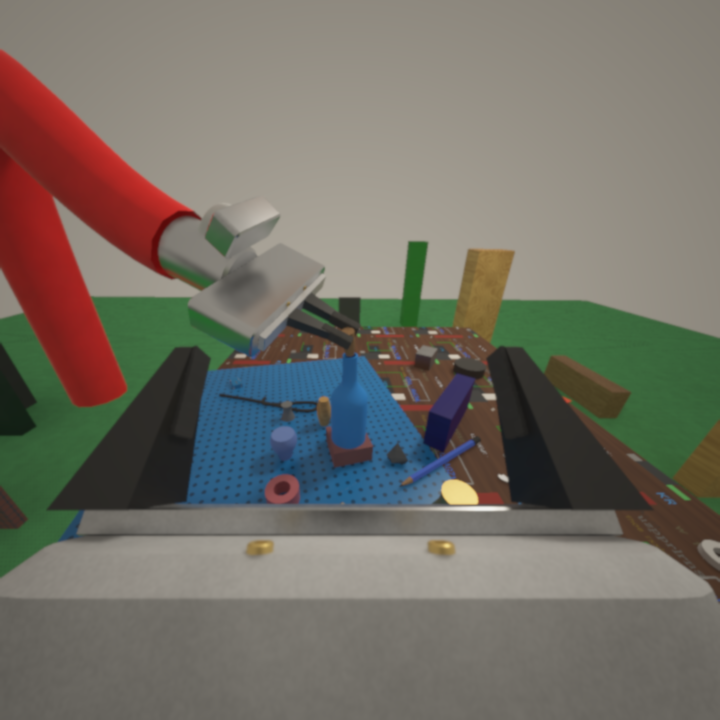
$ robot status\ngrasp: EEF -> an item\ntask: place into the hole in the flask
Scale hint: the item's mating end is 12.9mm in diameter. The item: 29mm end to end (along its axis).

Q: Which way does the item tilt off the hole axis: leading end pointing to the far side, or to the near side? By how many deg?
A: 14 degrees to the far side
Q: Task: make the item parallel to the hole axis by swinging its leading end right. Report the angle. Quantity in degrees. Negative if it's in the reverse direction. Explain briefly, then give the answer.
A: Leading end at (350, 353)
20 mm back along its center line: (348, 338)
If it were straight, that would be at (350, 336)
The difference has a component of 2.0 px left
At about 0.97 px/mm, that's 2.0 / 0.97 = 2.1 mm
Its upper end leans asin(2.1 / 20) = 6° that way, so its leading end points right
=> -6
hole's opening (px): (350, 355)
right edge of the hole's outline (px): (356, 355)
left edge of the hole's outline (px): (344, 354)
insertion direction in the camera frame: [-0.01, 0.90, 0.44]
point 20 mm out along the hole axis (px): (350, 337)
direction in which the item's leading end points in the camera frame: [0.10, 0.76, 0.64]
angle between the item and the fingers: 65 degrees
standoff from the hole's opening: 2.4 mm
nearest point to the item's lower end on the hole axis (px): (350, 353)
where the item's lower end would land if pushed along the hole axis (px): (349, 355)
